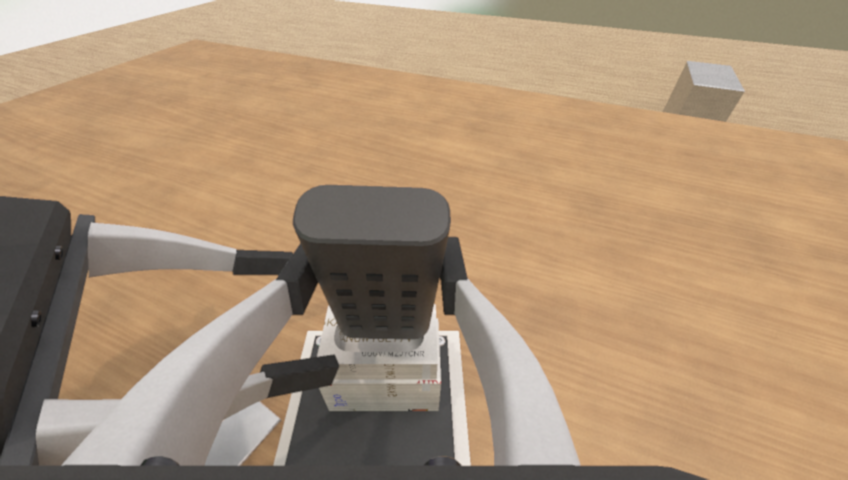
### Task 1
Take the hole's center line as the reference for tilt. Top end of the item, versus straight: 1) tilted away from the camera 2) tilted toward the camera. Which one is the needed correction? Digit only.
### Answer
1
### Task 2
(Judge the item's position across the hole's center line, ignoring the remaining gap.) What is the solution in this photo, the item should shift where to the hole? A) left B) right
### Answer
A
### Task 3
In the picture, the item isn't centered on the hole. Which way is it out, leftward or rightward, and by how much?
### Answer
Rightward, 3.3 mm
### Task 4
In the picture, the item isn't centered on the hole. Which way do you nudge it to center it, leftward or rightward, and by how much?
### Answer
Leftward, 3.3 mm
